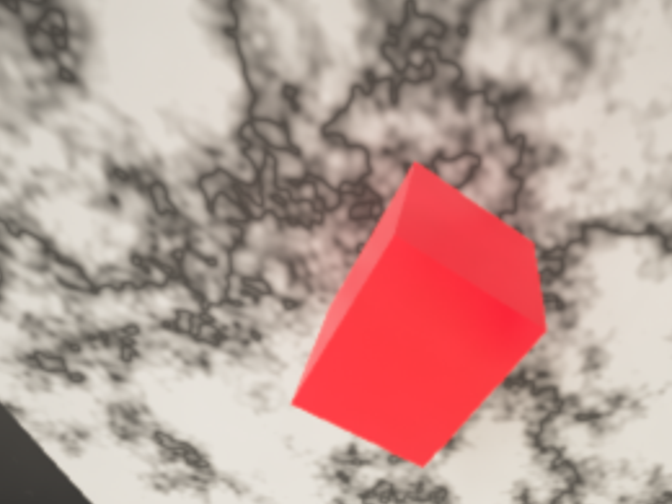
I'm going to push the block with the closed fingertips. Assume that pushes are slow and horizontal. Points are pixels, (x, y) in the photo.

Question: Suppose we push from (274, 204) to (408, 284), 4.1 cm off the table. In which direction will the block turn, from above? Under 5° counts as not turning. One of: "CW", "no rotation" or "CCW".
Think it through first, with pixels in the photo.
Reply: In the photo, it goes mostly right.
The center of mass is at (419, 318). Projected to the push's height, it's at (414, 350).
The push's line passes above the center of mass.
Pushing right, above the center of mass, turns it clockwise.
Answer: CW
